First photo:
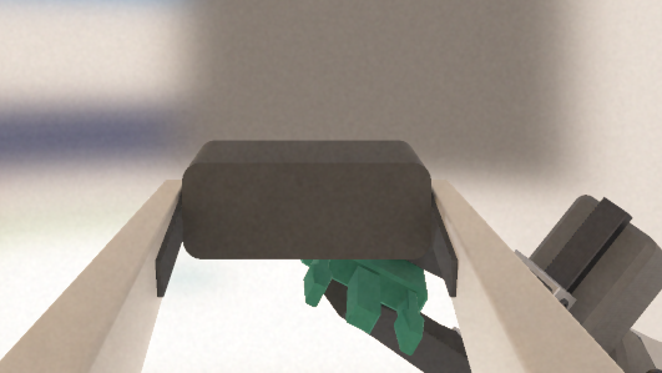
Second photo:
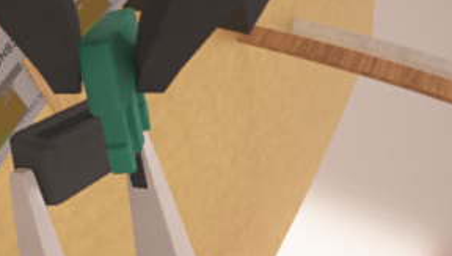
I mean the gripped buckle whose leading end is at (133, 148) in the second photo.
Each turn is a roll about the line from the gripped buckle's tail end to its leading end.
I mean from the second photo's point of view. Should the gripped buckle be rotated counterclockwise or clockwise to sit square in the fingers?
Counterclockwise
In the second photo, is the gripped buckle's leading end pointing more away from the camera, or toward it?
Away
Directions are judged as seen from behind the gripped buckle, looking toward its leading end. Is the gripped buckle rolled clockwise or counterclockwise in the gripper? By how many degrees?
Clockwise, 13 deg
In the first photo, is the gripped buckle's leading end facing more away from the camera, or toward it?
Toward
